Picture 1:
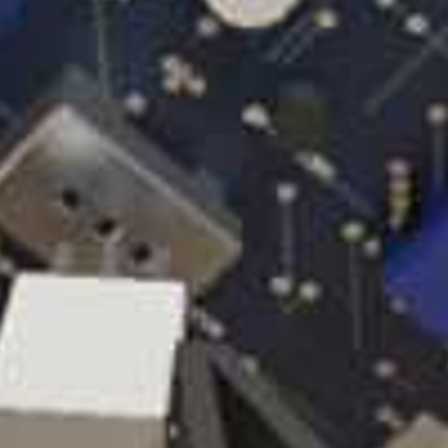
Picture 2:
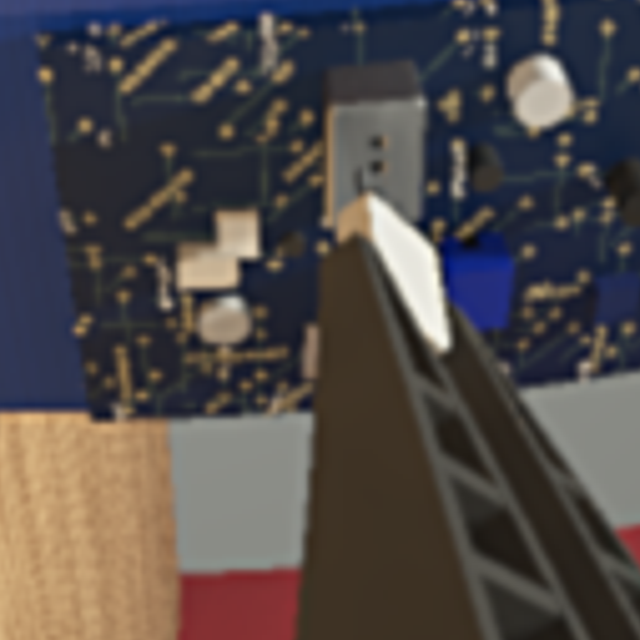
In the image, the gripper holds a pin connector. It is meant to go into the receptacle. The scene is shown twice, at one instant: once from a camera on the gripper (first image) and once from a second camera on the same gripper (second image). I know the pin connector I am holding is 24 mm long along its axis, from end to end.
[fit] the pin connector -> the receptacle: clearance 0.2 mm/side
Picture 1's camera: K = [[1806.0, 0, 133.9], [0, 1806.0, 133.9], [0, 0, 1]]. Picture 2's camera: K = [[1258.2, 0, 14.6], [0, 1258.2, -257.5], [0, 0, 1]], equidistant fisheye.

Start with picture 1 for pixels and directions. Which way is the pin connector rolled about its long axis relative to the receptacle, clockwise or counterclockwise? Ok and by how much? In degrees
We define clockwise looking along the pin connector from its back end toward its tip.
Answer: 40 deg counterclockwise
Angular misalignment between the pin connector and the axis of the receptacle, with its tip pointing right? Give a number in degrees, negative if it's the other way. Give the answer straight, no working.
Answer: 2
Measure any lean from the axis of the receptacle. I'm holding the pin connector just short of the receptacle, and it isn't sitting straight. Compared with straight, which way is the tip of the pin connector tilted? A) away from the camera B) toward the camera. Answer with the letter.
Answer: B
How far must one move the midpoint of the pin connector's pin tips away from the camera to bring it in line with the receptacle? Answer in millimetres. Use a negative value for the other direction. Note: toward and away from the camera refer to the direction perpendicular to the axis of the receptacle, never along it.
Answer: -0.4
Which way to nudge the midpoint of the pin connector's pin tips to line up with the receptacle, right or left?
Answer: Left
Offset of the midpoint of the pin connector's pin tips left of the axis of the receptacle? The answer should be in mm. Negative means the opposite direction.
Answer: -0.7
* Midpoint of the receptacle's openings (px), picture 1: (106, 229)
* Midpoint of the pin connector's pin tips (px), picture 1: (112, 253)
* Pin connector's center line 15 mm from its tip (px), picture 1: (89, 361)
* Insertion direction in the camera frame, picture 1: [0.05, -0.40, 0.92]
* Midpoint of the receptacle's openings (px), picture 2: (376, 168)
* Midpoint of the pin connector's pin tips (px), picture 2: (380, 189)
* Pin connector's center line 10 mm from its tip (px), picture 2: (387, 244)
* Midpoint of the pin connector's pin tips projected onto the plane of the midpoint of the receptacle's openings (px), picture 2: (377, 173)
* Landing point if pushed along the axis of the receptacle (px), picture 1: (115, 234)
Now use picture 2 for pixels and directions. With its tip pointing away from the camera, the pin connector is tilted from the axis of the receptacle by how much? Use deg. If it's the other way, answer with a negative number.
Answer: 1
